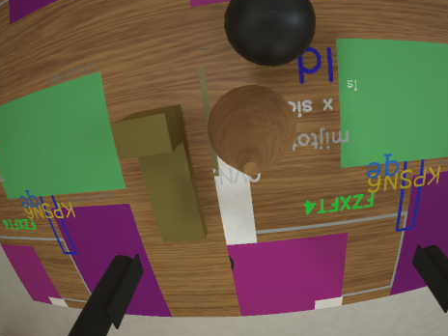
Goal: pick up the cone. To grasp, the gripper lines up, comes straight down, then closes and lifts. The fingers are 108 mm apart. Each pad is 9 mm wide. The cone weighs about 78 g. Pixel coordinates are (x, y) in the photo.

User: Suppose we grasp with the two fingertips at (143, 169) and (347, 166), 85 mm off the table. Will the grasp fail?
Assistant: No
